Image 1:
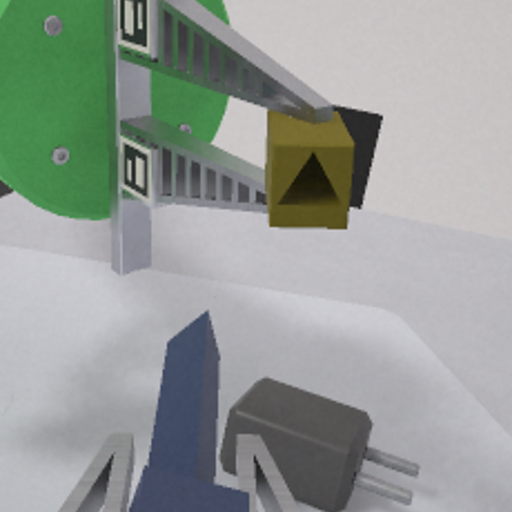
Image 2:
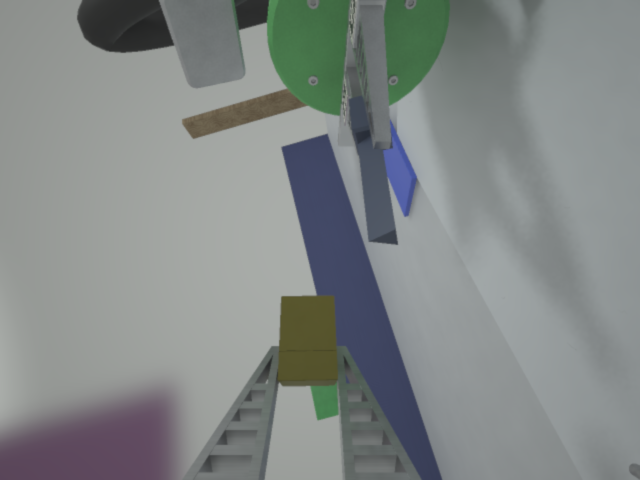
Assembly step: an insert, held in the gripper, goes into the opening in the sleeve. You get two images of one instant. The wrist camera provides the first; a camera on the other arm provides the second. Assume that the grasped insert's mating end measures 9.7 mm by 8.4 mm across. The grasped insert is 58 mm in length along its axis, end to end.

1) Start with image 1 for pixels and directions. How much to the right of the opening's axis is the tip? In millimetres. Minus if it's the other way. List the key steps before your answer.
Tip at (198, 335), opening at (311, 187)
Gap along the axis ≈ 12.5 mm
Pushed straight in, it lands at (201, 300)
Its miss has a component of 115.2 px to the left
Scale that way ≈ 5.4 px/mm
Offset = 115.2 / 5.4 = 21.3 mm
So: -21.3
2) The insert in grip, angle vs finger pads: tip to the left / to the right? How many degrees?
1° right
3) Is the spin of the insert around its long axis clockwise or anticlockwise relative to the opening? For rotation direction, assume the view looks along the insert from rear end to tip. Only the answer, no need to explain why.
clockwise
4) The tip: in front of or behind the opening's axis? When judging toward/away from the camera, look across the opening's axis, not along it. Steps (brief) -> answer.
Image 1: tip at (198, 335), opening at (311, 187)
Image 2: tip at (387, 238), opening at (308, 302)
Let g be the gap along the axis, d the offset away from image 1's camera, and s the offset to the right in image 1
s ≈ -21.3 mm
In image 1 it looks 19.9 mm out along the axis: 0.37 g + 0.91 d + 0.21 s = 19.9
In image 2 it looks 18.2 mm out along the axis: 0.95 g - 0.02 d - 0.32 s = 18.2
Solving: g = 12.4 mm, d = 21.7 mm
So: behind
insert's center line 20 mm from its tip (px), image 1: (191, 408)
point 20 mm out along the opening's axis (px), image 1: (323, 233)
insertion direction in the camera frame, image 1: [0.02, -0.37, 0.93]
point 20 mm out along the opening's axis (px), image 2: (307, 248)
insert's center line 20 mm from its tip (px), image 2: (379, 185)
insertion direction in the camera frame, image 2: [0.02, 0.87, -0.50]
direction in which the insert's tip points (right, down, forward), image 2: [0.02, 0.87, -0.50]
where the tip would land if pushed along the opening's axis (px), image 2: (393, 278)
